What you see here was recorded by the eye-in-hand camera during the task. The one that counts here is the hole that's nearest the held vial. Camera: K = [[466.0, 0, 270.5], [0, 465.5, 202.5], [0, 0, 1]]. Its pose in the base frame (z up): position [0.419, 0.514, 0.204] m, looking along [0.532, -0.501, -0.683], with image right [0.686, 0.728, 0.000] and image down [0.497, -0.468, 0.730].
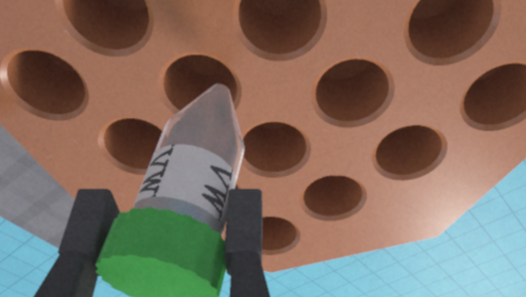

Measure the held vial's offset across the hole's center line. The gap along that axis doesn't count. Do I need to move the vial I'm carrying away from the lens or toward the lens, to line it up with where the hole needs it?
I need to move it away from the lens.
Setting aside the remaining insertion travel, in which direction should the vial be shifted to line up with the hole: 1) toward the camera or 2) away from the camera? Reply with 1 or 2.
2
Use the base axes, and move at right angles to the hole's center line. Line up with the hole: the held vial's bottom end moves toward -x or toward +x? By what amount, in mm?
1.6 mm -x
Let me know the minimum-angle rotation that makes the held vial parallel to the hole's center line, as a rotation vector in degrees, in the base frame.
[-13, 0, 0]
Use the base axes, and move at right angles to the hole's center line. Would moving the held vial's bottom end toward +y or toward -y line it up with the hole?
-y
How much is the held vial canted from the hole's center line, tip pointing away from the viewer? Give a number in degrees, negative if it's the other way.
-11
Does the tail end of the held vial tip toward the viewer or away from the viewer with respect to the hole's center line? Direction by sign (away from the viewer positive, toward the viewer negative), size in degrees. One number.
11
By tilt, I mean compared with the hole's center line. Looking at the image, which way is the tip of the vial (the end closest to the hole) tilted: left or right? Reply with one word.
right
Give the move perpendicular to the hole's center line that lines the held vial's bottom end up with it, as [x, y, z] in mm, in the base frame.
[-1.6, -12.2, 0.0]
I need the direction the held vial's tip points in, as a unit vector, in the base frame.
[-0.01, 0.23, -0.97]
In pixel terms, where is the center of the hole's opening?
(199, 90)
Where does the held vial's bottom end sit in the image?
(220, 91)
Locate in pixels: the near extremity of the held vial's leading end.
(221, 84)
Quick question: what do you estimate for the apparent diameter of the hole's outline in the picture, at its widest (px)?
75
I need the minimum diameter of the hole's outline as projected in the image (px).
62
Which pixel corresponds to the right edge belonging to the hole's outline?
(236, 97)
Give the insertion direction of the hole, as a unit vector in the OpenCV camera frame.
[0.00, -0.73, 0.68]
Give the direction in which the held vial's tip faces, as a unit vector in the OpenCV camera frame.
[0.16, -0.82, 0.55]
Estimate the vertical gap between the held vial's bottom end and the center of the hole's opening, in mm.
11.3
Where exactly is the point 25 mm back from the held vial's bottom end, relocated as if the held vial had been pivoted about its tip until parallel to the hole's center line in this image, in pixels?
(215, 131)
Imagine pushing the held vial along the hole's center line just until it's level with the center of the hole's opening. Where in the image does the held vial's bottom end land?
(222, 75)
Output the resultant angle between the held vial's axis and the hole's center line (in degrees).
13
